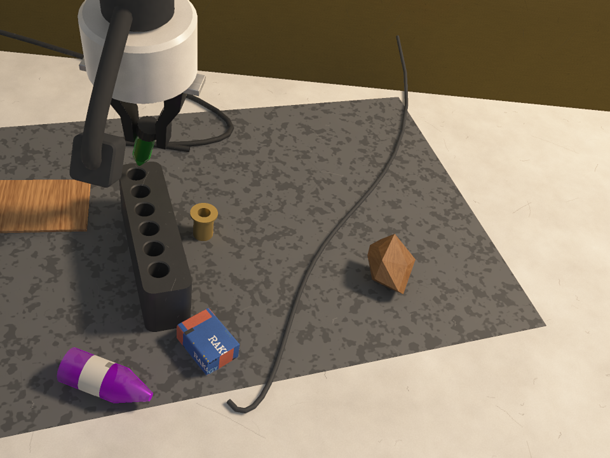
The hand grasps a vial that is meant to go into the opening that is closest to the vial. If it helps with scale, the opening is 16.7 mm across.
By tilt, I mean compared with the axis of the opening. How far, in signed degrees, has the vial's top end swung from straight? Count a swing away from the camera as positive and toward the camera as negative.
-13°
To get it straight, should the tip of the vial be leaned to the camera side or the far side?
Lean it 13° to the camera side.
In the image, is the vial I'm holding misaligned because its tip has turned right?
No
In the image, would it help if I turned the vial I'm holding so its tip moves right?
Yes
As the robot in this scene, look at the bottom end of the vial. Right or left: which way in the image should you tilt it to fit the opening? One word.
right
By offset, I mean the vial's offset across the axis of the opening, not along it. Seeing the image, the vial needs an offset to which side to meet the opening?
The left
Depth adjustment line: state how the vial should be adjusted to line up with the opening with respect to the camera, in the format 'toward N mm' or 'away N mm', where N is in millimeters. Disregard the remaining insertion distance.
away 2.7 mm
